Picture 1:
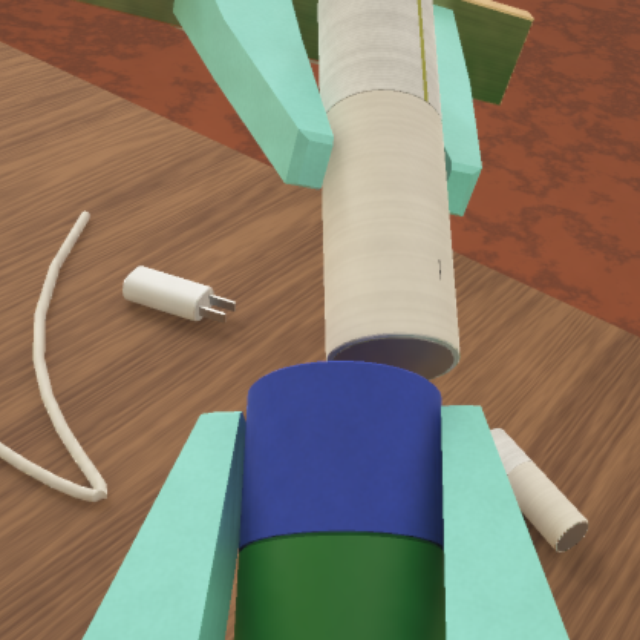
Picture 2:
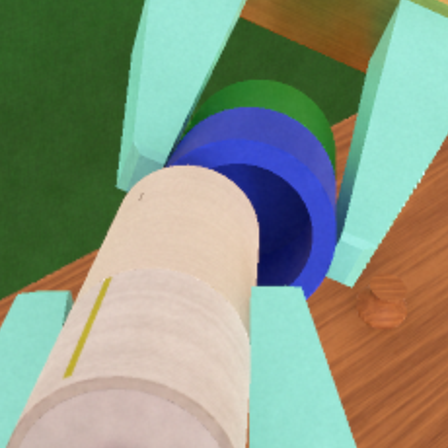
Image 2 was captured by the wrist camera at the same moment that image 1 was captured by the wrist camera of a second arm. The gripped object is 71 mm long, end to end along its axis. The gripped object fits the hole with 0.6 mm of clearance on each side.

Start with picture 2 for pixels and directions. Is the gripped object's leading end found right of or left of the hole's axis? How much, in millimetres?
Left, 7.4 mm
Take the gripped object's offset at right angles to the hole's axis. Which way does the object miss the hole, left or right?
left
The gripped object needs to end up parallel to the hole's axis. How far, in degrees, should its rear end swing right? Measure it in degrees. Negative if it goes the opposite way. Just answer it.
-2
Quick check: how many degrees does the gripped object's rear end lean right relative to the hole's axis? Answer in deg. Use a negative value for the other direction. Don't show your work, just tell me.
+2
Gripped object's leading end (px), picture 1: (393, 363)
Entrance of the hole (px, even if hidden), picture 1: (345, 398)
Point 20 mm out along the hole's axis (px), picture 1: (347, 282)
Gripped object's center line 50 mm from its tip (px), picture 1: (380, 98)
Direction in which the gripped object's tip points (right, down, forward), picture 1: [0.06, 0.94, -0.33]
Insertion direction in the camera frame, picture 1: [0.02, 0.94, -0.34]
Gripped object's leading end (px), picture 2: (187, 234)
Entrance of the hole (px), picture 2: (239, 234)
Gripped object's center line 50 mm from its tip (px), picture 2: (148, 385)
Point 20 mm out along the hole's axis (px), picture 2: (227, 281)
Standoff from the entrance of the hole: 6.0 mm
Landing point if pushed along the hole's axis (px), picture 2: (192, 221)
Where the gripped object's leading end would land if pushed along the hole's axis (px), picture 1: (393, 399)
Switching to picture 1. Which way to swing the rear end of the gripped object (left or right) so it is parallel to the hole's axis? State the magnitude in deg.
Right, 2°
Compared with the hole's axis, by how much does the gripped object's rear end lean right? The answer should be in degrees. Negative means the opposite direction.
-2
